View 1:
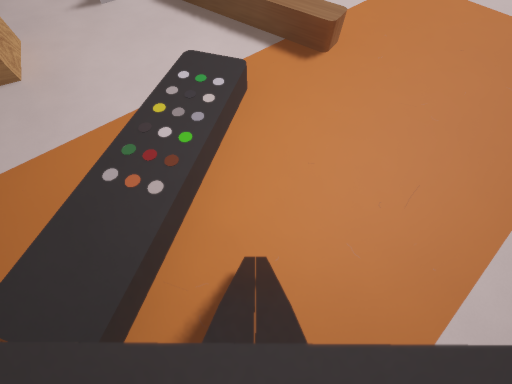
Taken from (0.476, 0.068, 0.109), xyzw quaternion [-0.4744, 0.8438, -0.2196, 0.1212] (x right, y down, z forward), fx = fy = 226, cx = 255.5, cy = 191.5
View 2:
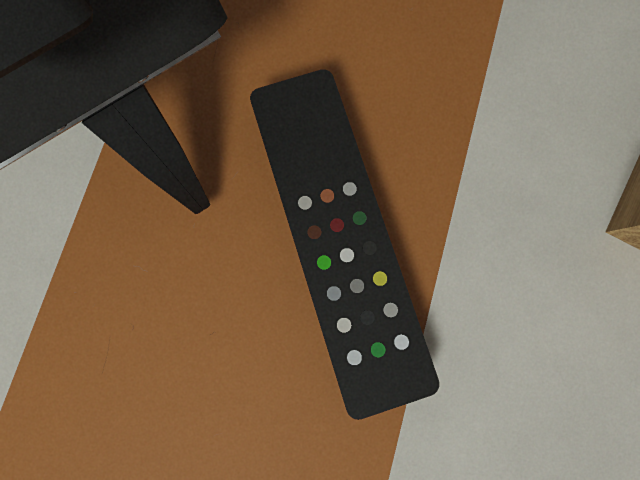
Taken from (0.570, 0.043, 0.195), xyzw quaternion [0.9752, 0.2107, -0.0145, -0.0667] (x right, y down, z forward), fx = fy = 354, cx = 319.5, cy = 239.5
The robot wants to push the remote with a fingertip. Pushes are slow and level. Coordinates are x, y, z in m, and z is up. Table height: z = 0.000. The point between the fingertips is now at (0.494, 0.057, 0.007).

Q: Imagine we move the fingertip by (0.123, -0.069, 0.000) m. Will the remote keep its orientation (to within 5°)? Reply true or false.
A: true
